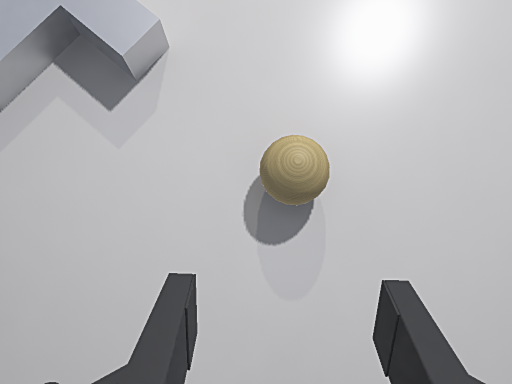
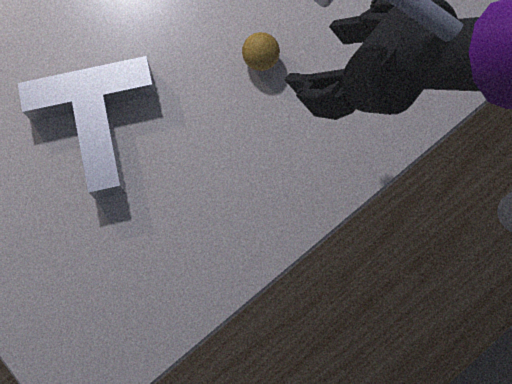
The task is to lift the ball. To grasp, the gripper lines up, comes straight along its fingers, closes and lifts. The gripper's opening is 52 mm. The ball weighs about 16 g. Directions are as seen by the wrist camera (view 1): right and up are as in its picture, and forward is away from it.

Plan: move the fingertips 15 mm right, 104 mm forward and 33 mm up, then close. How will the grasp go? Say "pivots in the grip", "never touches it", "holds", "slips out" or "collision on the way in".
holds

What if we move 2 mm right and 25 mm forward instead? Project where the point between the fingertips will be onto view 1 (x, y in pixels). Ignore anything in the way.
(287, 288)

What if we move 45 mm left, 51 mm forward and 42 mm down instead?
(167, 377)
